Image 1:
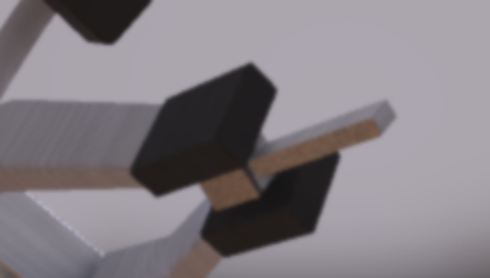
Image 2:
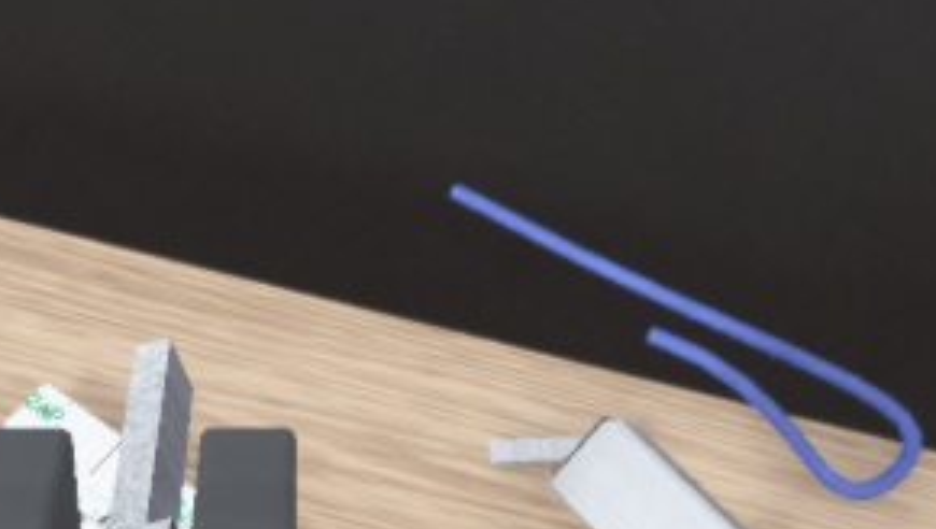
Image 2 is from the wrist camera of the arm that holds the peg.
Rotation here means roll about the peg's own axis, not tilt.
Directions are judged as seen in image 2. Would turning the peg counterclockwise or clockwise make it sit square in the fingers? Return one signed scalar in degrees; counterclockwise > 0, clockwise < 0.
-18
